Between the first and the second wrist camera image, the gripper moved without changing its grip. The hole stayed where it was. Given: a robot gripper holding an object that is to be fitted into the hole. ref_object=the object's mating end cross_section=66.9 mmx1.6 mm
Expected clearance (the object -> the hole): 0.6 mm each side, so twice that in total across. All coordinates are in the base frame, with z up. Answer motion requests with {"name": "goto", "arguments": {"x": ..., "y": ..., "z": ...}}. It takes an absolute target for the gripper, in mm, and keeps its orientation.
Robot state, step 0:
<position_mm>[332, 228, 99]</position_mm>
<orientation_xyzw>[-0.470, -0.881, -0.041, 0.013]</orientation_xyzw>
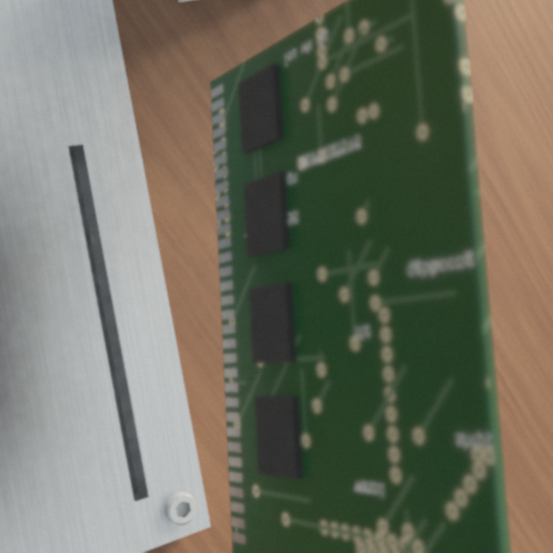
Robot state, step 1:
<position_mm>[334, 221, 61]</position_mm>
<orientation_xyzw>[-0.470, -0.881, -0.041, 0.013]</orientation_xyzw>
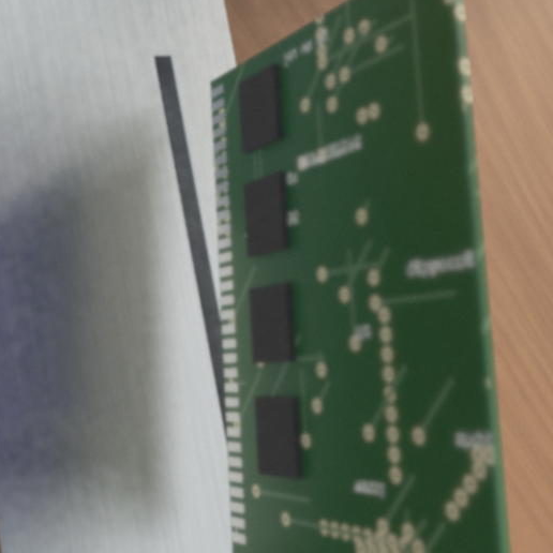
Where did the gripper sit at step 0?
[332, 228, 99]

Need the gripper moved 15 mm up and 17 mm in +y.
{"name": "goto", "arguments": {"x": 334, "y": 238, "z": 76}}

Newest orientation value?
[-0.470, -0.881, -0.041, 0.013]
